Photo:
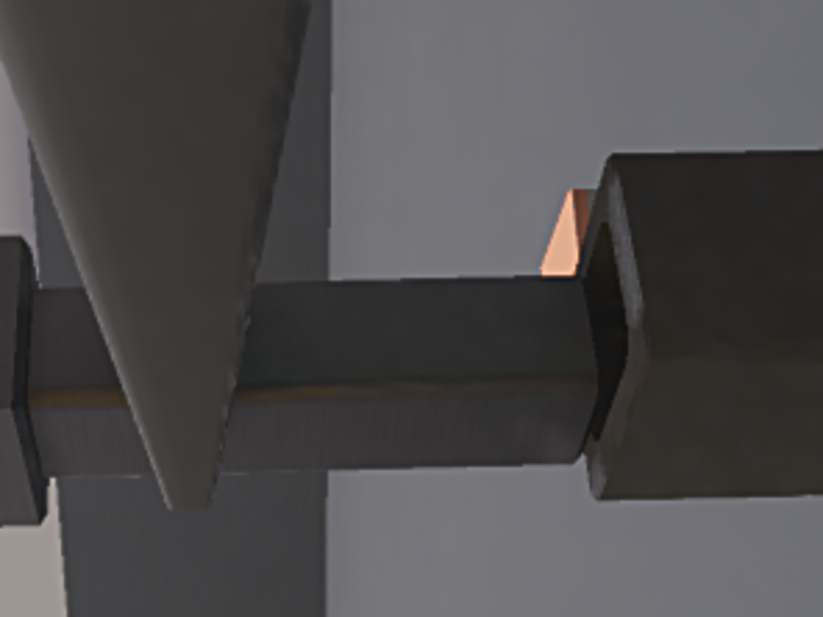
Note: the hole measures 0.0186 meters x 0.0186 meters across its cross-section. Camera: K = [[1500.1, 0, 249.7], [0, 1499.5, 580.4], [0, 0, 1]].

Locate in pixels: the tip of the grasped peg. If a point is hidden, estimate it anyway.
[583, 370]

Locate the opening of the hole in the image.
[600, 332]

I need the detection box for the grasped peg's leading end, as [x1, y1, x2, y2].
[563, 277, 606, 461]

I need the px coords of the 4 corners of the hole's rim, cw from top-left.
[605, 205], [632, 348], [594, 454], [572, 319]

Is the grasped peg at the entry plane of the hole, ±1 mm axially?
yes

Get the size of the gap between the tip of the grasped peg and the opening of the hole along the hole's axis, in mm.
0.2

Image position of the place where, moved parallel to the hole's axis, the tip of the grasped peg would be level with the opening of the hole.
[585, 370]

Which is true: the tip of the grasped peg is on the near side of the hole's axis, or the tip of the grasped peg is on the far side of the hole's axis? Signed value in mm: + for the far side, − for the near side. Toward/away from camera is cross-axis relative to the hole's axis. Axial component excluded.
6.4
